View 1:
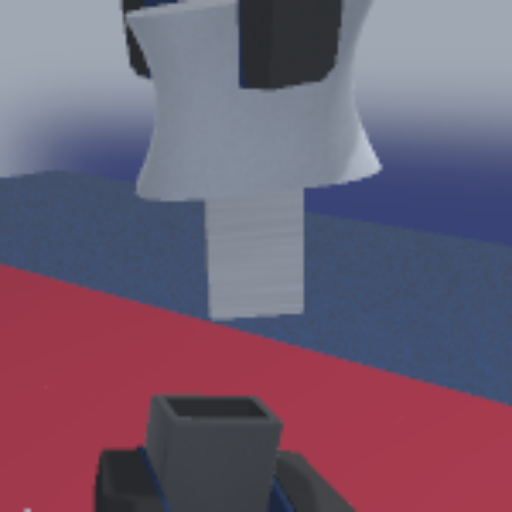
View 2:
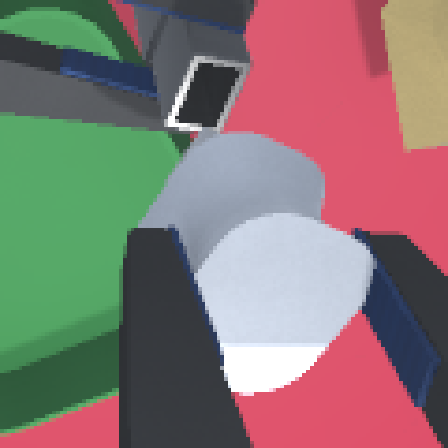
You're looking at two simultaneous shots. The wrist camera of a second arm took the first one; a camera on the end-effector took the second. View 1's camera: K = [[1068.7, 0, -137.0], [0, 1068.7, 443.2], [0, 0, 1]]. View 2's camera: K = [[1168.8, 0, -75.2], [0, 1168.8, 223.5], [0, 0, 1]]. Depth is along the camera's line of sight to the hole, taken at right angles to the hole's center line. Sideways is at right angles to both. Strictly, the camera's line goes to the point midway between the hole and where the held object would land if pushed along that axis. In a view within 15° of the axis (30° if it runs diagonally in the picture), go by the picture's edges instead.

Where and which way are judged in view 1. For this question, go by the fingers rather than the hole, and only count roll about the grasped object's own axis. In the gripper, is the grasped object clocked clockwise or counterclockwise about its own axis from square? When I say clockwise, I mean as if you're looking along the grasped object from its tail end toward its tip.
clockwise
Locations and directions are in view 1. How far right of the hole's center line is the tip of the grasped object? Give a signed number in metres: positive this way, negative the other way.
0.0028
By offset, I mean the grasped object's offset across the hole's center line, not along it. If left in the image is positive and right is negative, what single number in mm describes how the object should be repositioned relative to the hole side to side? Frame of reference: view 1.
+2.8 mm
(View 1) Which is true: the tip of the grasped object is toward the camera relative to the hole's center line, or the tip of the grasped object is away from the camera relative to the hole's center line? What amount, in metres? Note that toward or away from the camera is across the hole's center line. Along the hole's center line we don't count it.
0.0019 m toward
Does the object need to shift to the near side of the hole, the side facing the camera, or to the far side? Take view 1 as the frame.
far
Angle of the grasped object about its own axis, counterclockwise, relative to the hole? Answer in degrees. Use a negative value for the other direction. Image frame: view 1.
-15
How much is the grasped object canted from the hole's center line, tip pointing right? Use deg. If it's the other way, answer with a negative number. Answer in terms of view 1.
10
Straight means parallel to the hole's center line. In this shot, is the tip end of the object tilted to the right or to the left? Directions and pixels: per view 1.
It's tilted to the right.
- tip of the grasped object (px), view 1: (255, 309)
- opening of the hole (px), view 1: (215, 407)
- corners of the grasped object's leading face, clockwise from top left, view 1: (210, 306), (297, 299), (302, 312), (212, 319)
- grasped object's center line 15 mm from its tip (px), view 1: (252, 194)
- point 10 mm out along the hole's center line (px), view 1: (227, 338)
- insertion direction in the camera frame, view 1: [-0.02, 0.91, 0.40]
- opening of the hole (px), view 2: (207, 96)
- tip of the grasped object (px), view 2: (200, 160)
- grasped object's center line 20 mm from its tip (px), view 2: (231, 230)
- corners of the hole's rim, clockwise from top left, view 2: (199, 62), (242, 69), (215, 128), (173, 121)
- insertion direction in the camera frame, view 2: [0.03, -0.69, 0.73]
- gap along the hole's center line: 0.0149 m
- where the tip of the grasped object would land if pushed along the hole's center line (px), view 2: (187, 102)
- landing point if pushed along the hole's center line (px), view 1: (236, 415)
